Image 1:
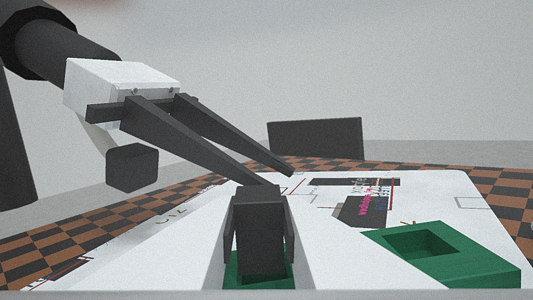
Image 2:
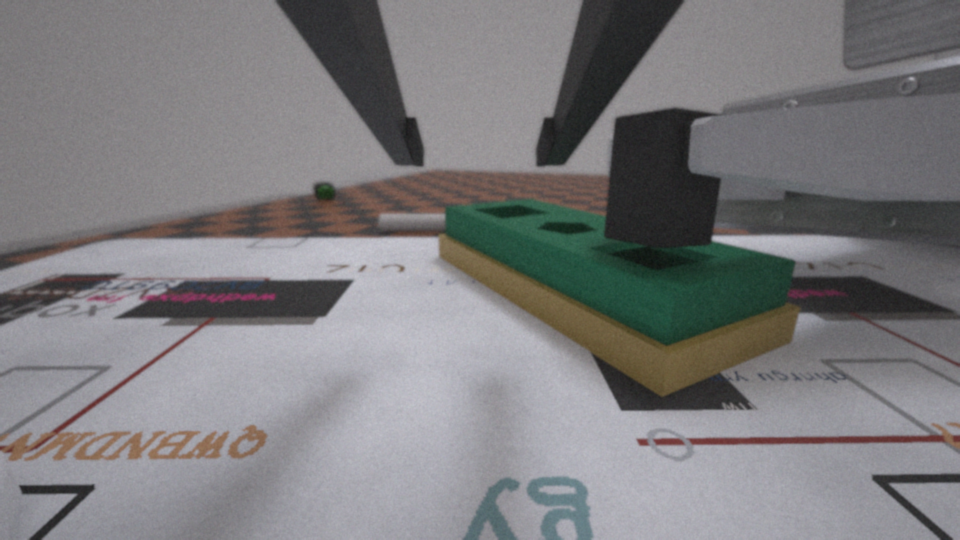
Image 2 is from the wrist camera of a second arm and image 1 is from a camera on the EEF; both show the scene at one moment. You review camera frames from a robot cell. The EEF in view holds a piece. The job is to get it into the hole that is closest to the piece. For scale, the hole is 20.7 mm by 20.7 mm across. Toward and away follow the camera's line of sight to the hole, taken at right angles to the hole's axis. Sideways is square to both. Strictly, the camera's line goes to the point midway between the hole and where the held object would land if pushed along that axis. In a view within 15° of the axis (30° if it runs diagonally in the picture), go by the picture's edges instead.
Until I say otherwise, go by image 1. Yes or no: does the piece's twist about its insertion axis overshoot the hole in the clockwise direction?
Yes
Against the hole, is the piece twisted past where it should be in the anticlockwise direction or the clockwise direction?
clockwise
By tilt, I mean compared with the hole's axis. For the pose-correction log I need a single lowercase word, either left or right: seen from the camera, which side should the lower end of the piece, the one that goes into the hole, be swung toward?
right
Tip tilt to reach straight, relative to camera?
4.8° toward the camera.
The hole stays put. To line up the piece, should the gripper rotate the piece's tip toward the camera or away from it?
Rotate the tip 4.8° toward the camera.
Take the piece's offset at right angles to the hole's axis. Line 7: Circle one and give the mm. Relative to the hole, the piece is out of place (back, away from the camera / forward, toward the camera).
Forward, toward the camera, 0.7 mm
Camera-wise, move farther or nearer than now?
Farther
